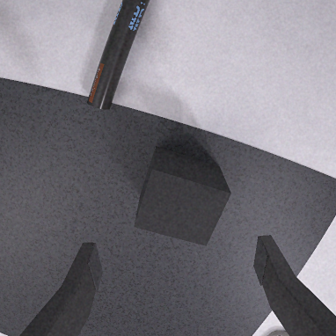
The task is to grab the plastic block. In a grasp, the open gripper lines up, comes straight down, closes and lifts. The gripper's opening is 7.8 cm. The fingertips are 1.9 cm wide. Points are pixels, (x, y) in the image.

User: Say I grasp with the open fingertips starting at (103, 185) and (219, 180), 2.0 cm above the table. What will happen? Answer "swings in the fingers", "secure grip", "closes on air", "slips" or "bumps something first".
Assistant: bumps something first
